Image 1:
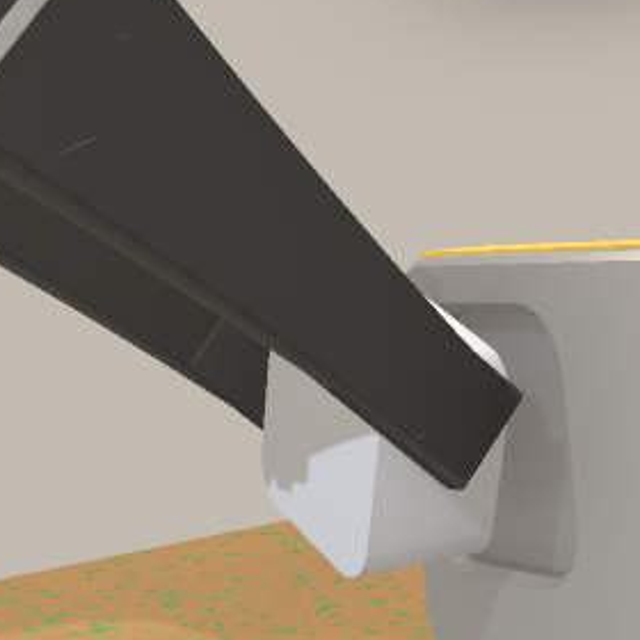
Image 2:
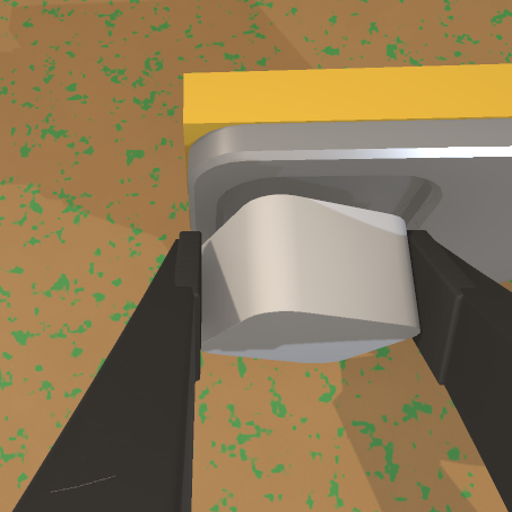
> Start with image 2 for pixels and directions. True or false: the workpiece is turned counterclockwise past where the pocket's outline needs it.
False
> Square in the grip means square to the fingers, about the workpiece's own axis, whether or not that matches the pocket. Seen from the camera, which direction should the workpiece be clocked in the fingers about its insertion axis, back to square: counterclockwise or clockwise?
counterclockwise
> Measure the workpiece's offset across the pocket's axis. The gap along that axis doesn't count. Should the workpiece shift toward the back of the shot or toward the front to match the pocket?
Toward the back
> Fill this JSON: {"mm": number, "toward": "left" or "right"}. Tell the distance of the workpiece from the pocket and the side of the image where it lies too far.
{"mm": 5, "toward": "left"}
